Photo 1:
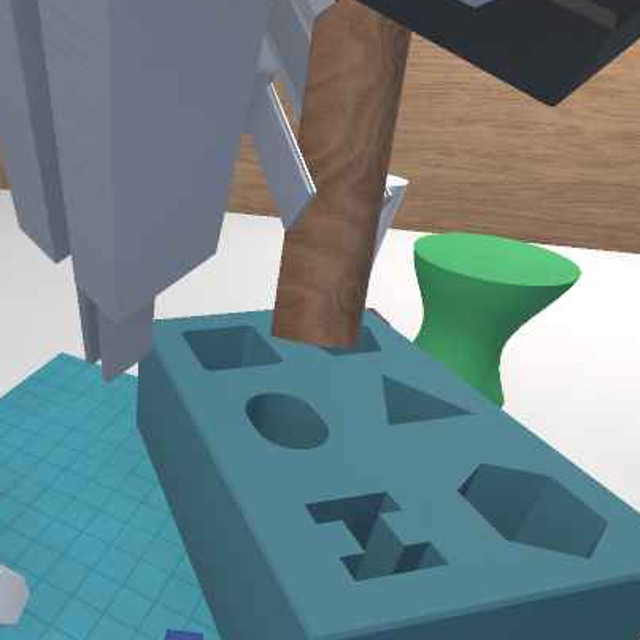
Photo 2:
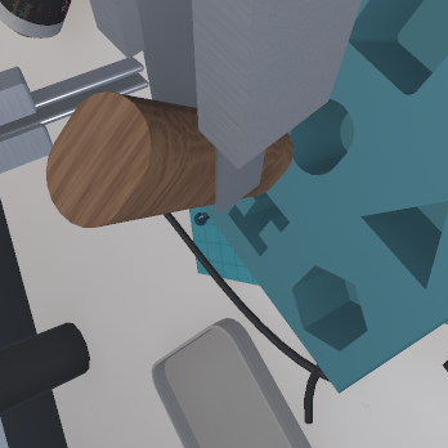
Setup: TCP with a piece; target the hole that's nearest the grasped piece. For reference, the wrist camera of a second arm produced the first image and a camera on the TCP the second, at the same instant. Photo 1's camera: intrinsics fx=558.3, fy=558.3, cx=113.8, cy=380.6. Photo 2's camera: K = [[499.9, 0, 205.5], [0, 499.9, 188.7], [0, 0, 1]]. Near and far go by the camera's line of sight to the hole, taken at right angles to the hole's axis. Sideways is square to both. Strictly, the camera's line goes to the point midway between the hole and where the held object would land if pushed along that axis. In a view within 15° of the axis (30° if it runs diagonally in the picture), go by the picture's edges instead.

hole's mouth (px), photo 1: [285, 419]
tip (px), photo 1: [312, 340]
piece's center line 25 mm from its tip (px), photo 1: [323, 267]
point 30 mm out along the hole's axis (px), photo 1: [300, 353]
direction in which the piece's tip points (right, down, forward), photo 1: [-0.08, 0.98, 0.20]
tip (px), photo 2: [258, 158]
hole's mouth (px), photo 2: [319, 137]
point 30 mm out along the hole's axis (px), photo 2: [278, 146]
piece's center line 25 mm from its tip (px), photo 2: [233, 159]
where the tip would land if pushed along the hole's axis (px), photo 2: [313, 146]
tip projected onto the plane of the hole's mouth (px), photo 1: [292, 427]
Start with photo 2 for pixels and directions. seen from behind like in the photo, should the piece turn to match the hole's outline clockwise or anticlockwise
clockwise
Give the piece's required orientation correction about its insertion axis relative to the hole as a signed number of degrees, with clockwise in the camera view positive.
3°
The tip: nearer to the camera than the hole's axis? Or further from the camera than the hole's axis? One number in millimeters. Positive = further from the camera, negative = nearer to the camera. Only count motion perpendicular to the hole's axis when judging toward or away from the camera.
4.6
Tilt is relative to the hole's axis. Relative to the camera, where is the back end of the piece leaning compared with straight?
Toward the camera
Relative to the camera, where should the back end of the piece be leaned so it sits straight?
Away from the camera
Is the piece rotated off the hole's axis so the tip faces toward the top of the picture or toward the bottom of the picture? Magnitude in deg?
4° down
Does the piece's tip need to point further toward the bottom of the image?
No
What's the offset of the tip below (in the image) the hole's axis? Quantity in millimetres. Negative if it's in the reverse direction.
3.1
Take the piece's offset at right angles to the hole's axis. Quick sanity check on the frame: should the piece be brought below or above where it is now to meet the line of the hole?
Above
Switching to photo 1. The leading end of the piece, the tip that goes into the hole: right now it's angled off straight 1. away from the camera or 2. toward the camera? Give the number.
2
